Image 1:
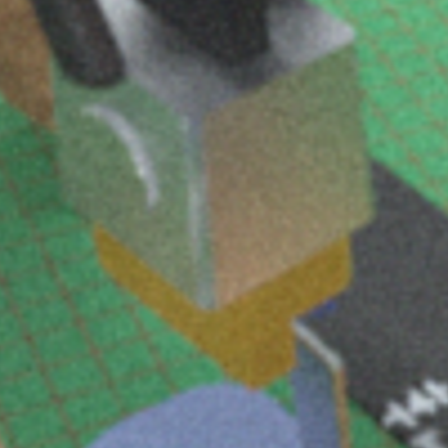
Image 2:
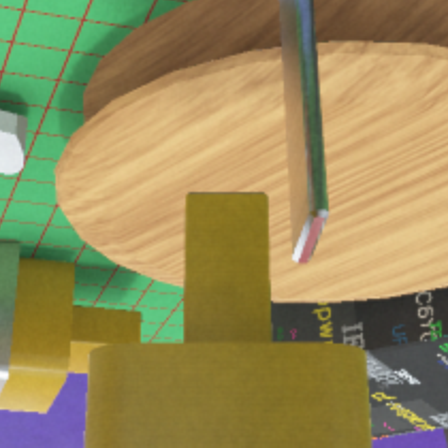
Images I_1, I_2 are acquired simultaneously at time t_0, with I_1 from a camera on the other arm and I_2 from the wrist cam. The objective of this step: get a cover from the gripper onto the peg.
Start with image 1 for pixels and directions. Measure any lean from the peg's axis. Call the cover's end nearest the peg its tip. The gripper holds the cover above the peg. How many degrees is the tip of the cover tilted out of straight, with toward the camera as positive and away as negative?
-4.3°

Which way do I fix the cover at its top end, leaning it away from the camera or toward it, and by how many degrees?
Away from the camera, 4.3°

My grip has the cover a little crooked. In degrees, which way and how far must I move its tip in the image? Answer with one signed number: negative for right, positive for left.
-2.0°

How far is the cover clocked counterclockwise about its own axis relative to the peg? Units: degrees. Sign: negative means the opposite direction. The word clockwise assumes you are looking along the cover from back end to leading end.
6.2

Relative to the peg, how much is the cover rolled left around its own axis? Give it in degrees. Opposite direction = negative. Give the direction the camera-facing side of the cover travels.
-6.2

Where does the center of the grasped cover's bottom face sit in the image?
(233, 345)

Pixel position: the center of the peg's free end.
(312, 341)

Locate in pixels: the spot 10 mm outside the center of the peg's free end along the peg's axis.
(306, 287)

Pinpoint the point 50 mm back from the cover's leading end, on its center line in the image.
(205, 62)

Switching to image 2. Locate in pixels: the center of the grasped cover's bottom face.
(226, 225)

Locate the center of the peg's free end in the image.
(310, 241)

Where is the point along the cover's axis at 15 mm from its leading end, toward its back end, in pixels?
(227, 378)

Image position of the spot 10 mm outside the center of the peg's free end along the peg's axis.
(316, 334)

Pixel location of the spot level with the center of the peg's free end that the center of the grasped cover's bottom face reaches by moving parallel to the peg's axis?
(226, 216)

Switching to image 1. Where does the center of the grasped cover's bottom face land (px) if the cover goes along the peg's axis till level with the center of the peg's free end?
(234, 350)

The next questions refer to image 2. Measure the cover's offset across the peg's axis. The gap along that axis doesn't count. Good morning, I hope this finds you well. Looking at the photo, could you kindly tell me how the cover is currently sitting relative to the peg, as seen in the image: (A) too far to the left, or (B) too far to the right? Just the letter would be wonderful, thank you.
A

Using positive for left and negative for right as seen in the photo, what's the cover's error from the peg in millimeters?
+8.6 mm

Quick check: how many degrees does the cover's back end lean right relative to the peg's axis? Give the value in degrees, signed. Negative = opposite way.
-0.9

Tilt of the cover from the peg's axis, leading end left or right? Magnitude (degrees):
Right, 0.9°
